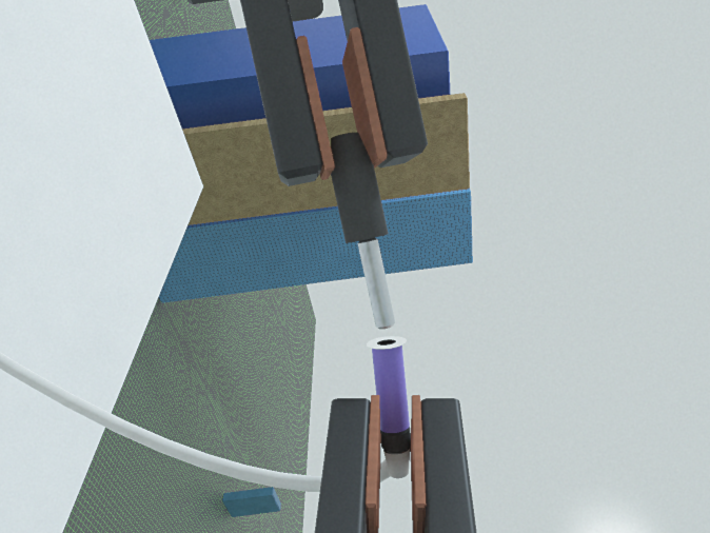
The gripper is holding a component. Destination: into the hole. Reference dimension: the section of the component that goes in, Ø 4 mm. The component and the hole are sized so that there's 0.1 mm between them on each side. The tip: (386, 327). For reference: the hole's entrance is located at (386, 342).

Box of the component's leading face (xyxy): [379, 325, 393, 329]
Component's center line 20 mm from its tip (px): (364, 228)
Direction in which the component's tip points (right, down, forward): [0.21, 0.98, 0.03]

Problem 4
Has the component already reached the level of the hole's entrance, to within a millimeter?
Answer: No
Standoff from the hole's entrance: 7 mm
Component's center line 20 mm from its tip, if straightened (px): (376, 227)
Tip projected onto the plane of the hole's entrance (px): (389, 359)

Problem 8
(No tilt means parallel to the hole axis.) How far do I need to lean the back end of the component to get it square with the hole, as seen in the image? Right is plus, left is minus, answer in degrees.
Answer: 7°

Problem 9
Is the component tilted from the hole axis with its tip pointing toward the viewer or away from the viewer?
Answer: Toward

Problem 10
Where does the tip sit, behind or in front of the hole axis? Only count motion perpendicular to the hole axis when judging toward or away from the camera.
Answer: In front

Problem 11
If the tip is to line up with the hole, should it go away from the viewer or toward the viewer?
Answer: Away
